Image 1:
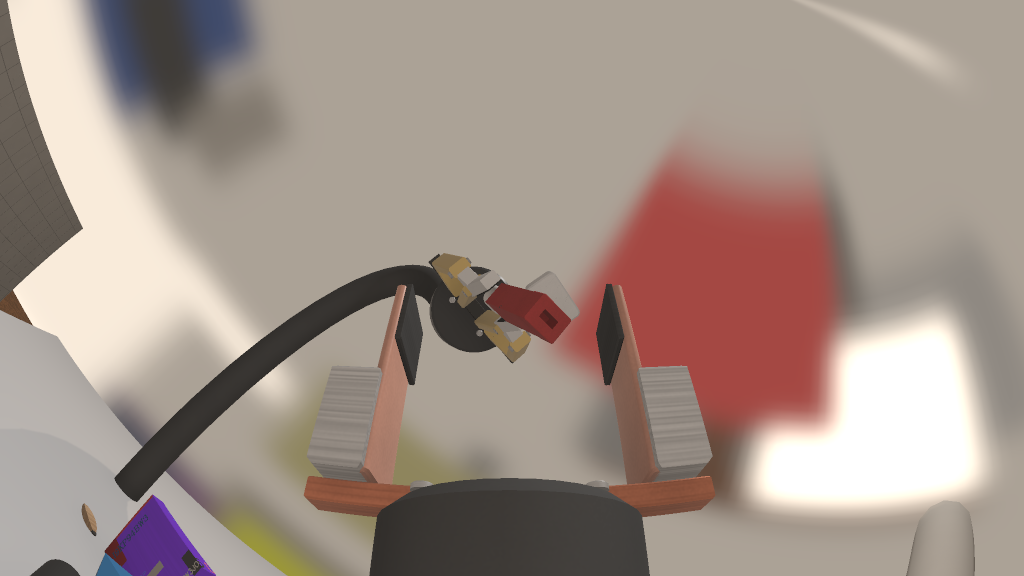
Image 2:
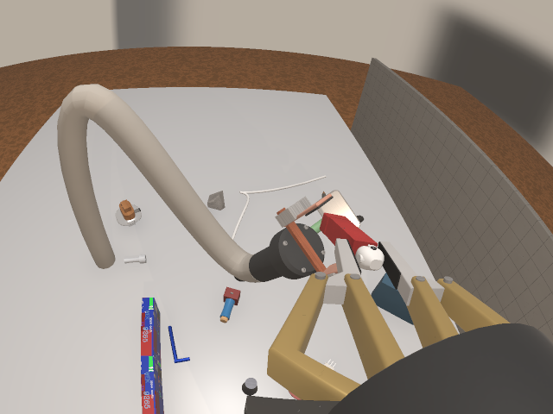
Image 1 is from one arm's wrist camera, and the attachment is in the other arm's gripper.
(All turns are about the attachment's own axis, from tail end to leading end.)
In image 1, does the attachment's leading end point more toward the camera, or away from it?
toward
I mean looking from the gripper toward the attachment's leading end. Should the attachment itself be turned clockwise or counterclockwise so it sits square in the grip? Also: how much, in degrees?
counterclockwise, 10°
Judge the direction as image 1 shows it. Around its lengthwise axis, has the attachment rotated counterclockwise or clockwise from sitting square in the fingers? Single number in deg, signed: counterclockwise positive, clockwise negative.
10
